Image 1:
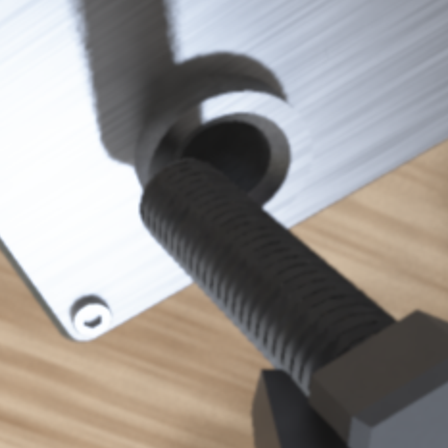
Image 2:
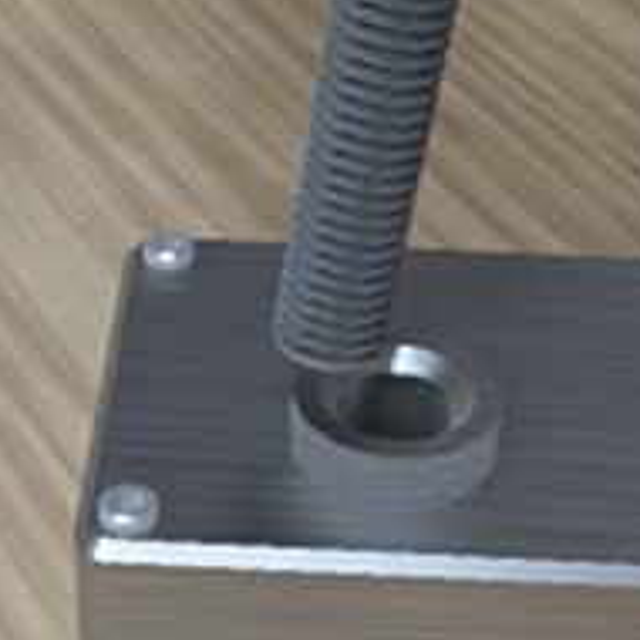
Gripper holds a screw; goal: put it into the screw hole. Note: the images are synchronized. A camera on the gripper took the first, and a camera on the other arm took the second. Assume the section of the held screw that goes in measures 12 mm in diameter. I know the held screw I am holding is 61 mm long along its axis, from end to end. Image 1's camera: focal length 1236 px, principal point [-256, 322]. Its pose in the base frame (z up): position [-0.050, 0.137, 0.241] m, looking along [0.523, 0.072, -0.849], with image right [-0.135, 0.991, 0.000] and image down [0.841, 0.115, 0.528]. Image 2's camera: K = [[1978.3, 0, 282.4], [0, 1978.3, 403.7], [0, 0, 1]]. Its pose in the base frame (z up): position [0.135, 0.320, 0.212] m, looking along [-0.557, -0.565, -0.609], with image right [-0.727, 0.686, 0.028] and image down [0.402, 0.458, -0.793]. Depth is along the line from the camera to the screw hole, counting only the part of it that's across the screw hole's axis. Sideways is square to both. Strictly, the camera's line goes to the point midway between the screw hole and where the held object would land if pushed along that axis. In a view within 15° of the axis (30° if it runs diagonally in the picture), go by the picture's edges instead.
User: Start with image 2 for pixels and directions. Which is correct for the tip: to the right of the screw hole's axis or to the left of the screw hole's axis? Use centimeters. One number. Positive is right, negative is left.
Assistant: -0.8

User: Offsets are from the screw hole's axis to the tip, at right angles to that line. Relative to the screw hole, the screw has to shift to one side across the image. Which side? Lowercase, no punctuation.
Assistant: right

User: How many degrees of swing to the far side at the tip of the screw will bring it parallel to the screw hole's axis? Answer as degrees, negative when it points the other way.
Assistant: 0

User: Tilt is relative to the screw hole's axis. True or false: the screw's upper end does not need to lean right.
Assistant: true

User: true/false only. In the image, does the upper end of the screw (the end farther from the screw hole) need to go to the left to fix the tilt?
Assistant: true

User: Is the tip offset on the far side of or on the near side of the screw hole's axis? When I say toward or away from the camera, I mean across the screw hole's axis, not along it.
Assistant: far side
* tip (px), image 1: [179, 199]
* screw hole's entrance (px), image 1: [229, 168]
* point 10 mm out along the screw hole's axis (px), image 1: [255, 202]
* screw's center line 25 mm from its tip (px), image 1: [268, 282]
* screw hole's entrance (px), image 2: [397, 392]
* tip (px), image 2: [327, 340]
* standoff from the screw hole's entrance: 0.4 cm
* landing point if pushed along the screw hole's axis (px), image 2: [325, 374]
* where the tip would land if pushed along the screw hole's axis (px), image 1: [170, 185]
